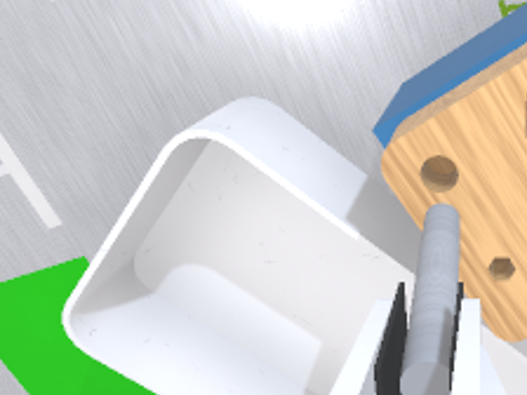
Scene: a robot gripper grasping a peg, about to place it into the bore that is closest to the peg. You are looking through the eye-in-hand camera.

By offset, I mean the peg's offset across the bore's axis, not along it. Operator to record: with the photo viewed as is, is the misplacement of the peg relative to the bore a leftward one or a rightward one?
Rightward
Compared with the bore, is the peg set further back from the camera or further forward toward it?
Further back
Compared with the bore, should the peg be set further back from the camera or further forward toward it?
Further forward
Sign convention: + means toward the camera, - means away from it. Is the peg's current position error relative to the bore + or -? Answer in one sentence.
The error is -.
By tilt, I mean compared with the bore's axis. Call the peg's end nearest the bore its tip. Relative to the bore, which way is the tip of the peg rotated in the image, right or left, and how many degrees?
Left, 2 degrees
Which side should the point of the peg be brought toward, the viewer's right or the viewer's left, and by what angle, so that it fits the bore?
The viewer's right, 2°
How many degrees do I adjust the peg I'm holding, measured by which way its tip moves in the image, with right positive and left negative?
2°
